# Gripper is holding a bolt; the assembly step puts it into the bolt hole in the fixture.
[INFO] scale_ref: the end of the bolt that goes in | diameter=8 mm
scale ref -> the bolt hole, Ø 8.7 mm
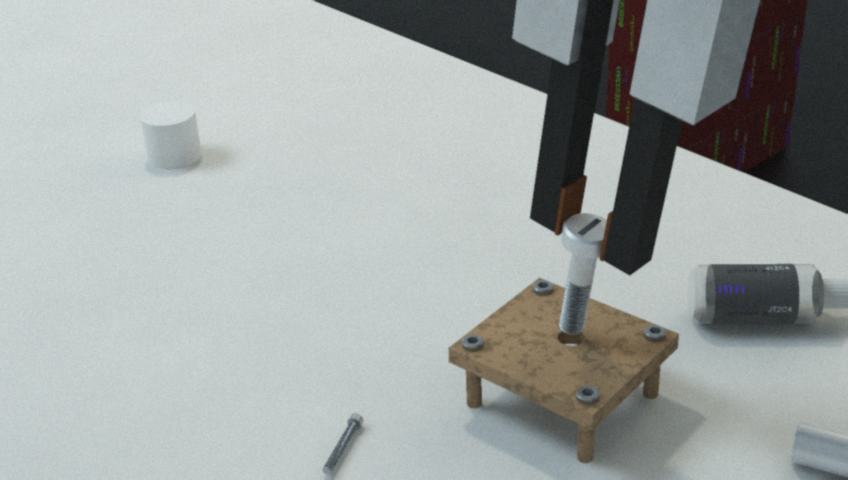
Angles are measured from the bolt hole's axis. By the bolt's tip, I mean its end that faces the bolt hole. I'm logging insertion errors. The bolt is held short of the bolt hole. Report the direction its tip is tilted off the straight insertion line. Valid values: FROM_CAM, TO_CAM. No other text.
FROM_CAM
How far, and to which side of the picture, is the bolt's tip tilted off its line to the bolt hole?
6.5° to the left
